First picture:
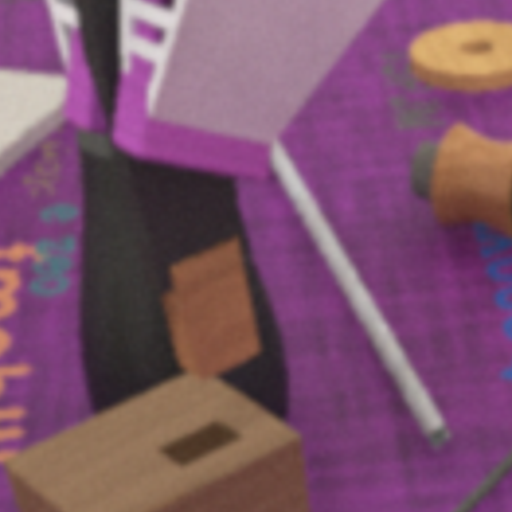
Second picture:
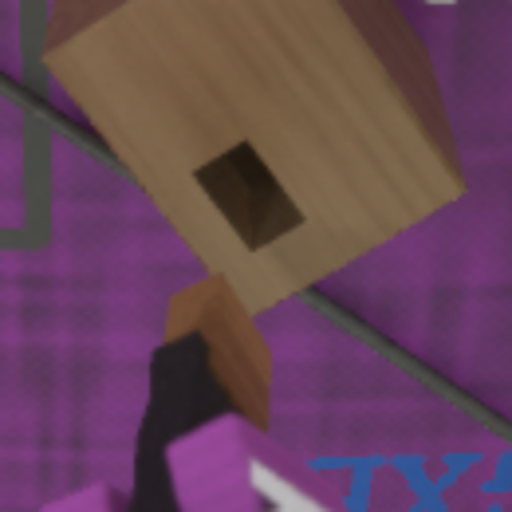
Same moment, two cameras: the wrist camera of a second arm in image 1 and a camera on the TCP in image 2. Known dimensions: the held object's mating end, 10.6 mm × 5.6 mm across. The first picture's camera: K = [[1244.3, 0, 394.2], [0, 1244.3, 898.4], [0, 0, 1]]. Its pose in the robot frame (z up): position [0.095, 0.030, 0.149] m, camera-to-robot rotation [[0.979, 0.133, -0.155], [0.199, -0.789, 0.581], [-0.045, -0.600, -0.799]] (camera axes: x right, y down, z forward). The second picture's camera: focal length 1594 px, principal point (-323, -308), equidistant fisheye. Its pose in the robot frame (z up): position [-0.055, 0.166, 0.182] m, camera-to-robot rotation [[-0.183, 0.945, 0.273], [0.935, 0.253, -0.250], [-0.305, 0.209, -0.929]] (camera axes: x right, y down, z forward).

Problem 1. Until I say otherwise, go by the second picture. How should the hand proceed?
Swing the held object's tail end 3° away from the viewer, pivoting on its leading end. Twist it 4° anticlockwise, as seen from its tail end. Shift the held object 2.8 mm to the right and 5.4 mm toward the viewer. Then guide it straight in.
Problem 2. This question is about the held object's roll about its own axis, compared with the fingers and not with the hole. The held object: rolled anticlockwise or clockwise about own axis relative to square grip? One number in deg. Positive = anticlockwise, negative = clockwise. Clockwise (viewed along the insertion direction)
-4
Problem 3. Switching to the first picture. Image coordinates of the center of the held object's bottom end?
(220, 359)
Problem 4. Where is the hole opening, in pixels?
(200, 443)
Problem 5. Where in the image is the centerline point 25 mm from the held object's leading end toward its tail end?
(180, 185)
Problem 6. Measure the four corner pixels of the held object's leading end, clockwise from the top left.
(182, 366), (239, 338), (258, 353), (201, 381)
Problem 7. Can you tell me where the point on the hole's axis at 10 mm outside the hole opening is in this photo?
(189, 384)
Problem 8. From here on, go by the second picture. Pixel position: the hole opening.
(249, 197)
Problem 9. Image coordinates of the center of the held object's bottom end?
(221, 321)
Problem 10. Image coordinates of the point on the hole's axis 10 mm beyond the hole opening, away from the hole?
(250, 247)
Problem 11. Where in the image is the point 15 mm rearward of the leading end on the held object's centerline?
(213, 407)
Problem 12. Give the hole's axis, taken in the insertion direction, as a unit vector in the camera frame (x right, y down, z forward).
[0.31, -0.21, 0.93]
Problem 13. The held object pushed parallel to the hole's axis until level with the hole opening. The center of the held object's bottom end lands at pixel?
(222, 242)
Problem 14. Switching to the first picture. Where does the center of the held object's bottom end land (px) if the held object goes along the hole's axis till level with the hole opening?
(235, 449)
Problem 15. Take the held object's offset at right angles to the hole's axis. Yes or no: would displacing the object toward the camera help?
No
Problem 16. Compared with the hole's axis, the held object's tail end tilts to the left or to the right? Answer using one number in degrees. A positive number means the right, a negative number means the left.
-3
